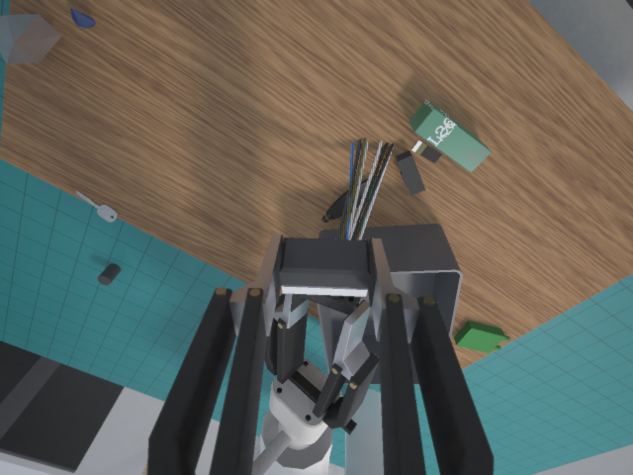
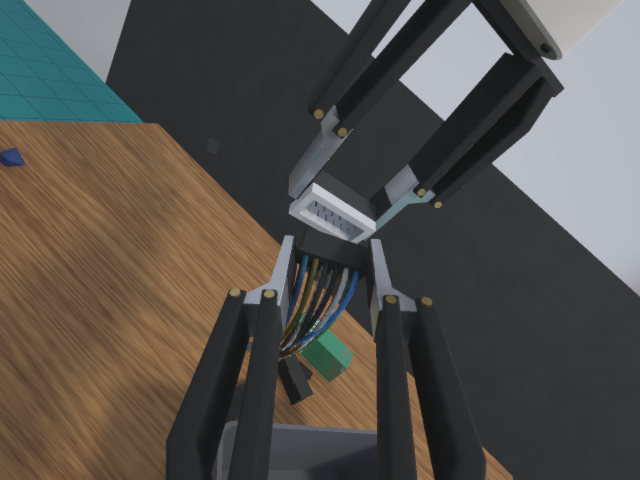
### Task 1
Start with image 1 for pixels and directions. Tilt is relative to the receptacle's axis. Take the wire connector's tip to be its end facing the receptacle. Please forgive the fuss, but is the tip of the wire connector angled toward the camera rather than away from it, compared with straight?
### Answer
Yes

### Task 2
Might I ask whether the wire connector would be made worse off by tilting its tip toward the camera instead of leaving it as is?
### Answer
Yes

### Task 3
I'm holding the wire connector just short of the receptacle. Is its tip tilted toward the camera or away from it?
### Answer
Toward the camera.

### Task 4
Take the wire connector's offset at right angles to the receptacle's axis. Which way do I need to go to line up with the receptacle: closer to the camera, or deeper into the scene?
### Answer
Closer to the camera.

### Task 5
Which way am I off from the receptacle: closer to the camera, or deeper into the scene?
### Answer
Deeper into the scene.

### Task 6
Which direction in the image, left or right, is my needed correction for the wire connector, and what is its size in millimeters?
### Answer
Left, 3.5 mm

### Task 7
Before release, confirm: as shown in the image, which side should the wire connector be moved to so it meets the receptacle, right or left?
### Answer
Left

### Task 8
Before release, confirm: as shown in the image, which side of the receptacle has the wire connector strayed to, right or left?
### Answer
Right
